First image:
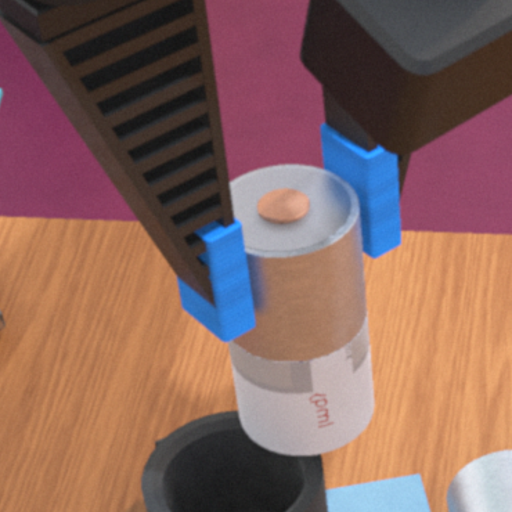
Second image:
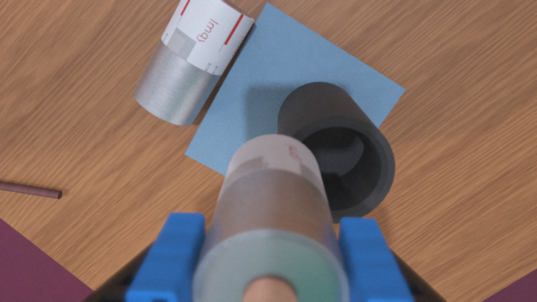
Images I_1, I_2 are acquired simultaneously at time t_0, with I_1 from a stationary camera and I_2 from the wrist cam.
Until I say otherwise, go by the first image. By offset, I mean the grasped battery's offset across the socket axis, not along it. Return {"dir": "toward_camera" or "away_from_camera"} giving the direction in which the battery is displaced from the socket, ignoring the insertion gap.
{"dir": "away_from_camera"}

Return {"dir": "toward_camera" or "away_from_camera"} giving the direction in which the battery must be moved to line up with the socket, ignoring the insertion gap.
{"dir": "toward_camera"}

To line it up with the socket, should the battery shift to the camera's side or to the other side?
the camera's side

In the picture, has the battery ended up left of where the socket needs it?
No
